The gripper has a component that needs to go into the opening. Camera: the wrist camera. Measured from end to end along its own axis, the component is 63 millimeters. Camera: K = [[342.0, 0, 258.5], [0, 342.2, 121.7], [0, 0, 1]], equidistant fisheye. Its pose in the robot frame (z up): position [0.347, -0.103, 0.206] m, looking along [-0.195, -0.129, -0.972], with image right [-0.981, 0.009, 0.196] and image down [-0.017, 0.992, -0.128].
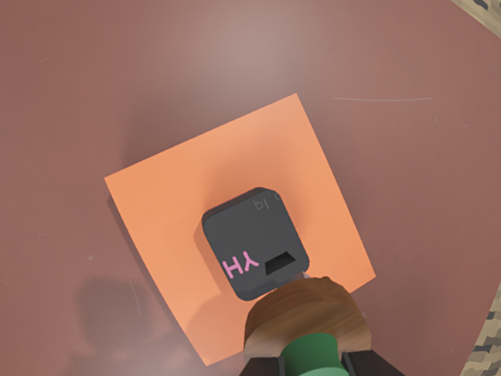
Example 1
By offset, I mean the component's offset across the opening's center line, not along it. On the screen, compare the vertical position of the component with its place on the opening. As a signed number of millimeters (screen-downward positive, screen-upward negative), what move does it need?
-1.2 mm

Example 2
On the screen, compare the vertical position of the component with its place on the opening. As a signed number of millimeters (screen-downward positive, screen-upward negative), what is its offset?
+1.2 mm

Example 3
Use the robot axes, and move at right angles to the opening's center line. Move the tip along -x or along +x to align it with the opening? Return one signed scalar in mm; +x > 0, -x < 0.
-1.1

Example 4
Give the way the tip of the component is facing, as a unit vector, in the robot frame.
[-0.20, -0.13, -0.97]

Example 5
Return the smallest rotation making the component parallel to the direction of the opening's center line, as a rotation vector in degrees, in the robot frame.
[7, -11, 0]

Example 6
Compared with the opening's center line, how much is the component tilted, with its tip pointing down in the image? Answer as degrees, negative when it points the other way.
-7

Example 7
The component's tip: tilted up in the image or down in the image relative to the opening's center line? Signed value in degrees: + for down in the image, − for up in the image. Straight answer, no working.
-7

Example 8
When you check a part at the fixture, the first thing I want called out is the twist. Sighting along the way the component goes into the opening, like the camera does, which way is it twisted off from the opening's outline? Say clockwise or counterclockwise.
counterclockwise

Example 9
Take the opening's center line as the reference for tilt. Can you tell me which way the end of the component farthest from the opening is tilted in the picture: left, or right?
Left

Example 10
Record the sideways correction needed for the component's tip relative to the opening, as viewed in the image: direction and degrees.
Left, 11°

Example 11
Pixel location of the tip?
(293, 283)

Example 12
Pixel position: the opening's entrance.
(278, 262)

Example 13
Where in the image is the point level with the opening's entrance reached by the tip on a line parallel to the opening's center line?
(276, 264)

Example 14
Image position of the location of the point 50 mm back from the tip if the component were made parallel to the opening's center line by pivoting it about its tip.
(345, 336)
